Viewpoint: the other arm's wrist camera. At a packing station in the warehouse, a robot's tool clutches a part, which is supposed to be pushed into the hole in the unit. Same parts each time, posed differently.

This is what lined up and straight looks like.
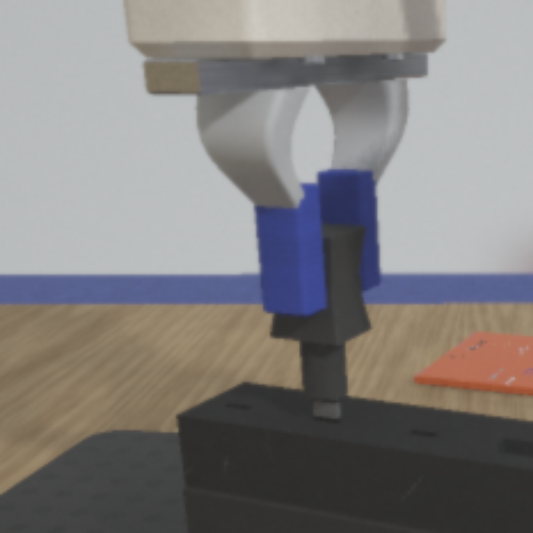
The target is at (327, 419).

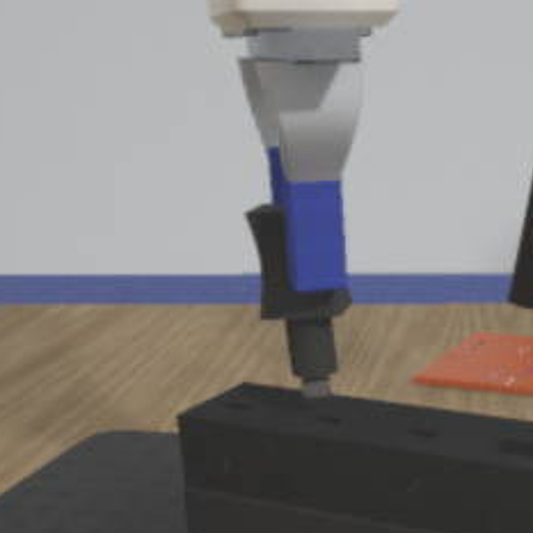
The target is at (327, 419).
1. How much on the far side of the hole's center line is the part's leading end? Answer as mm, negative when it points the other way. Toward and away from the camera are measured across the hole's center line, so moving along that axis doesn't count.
1

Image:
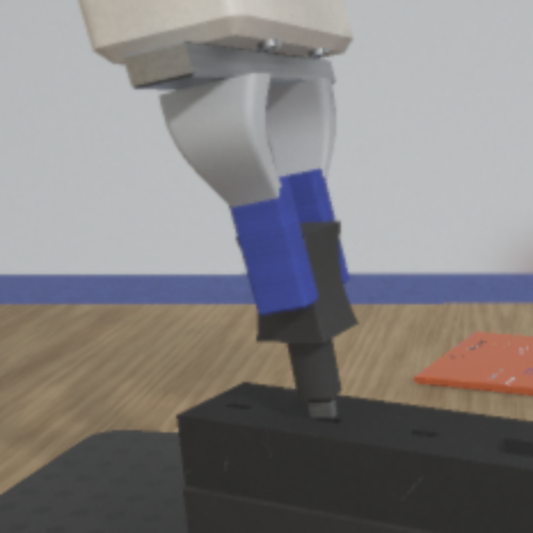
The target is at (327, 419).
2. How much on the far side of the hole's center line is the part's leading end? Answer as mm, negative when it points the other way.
-1

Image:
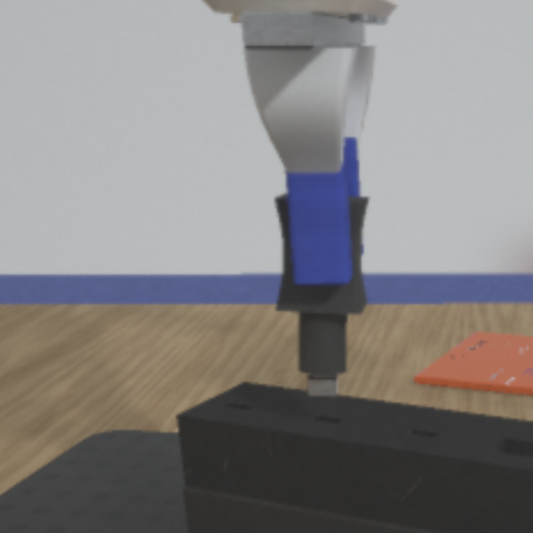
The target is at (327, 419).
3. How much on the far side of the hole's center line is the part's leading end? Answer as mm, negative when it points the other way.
-7

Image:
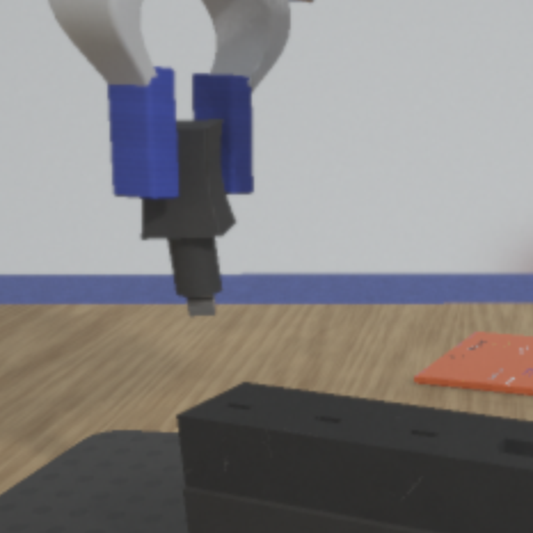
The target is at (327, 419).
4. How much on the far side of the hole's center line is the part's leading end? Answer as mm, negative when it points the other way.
19

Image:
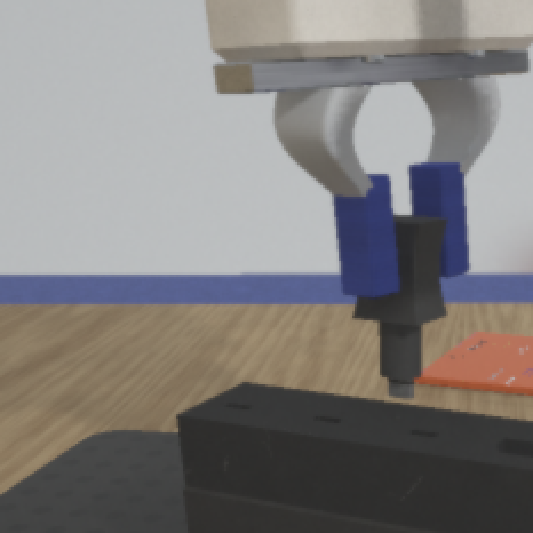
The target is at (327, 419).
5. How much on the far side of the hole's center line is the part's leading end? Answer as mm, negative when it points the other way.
12

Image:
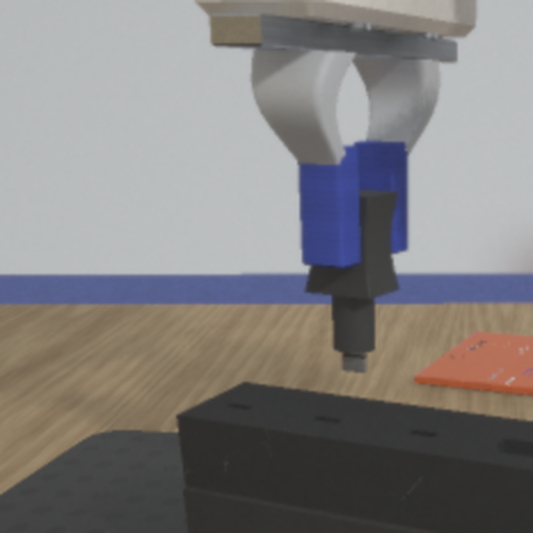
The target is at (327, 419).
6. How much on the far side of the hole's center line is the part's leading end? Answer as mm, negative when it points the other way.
18

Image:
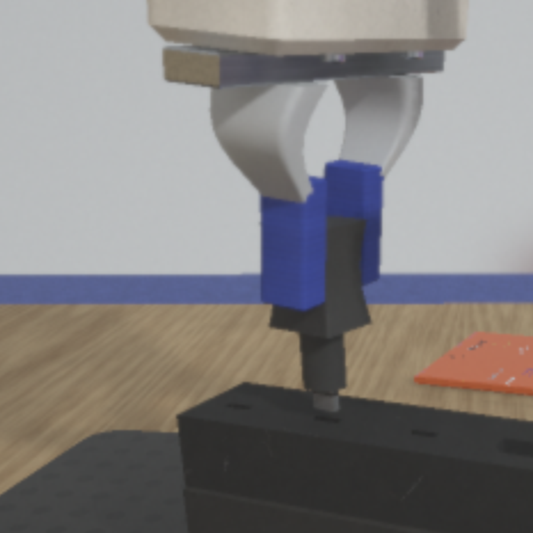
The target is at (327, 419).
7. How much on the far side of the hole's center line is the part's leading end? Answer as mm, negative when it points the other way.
0
